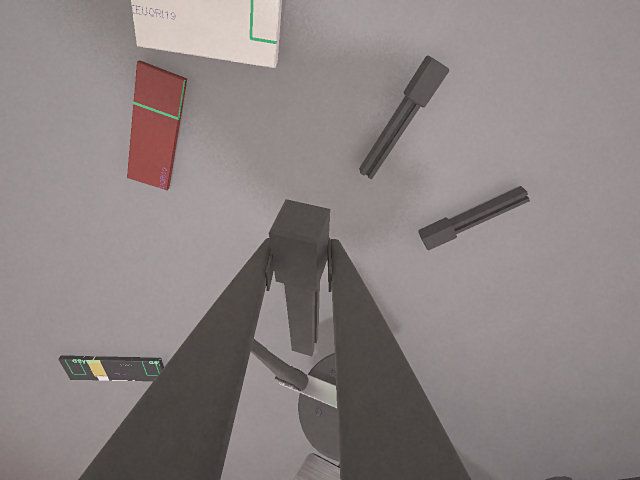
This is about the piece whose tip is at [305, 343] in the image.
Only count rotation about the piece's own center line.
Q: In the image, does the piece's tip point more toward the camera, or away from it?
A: away

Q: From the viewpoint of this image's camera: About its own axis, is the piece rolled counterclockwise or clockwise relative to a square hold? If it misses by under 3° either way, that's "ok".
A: clockwise

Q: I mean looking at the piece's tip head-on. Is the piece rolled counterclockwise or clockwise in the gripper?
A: counterclockwise

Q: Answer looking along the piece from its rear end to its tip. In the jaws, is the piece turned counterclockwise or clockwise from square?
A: clockwise

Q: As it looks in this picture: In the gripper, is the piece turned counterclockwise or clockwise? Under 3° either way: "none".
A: clockwise
